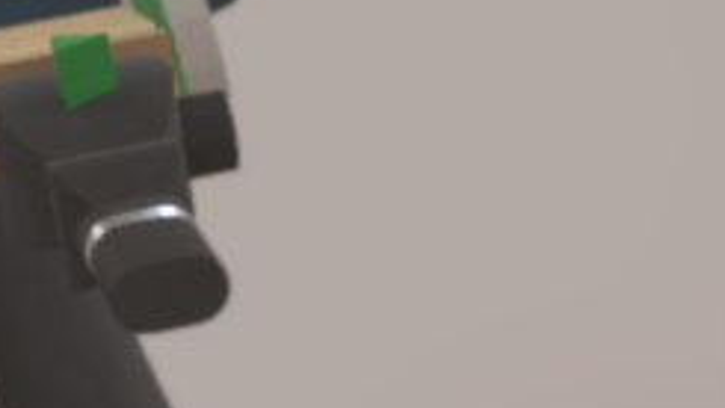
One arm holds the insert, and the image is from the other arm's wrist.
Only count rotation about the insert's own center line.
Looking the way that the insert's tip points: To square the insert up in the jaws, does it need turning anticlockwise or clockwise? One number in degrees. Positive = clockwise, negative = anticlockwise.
7
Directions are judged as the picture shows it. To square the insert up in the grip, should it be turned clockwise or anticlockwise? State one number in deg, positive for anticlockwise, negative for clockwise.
7
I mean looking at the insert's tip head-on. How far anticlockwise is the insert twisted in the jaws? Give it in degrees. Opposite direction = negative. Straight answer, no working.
-7
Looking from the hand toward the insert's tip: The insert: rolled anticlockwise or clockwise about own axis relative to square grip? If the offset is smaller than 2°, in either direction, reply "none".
Anticlockwise
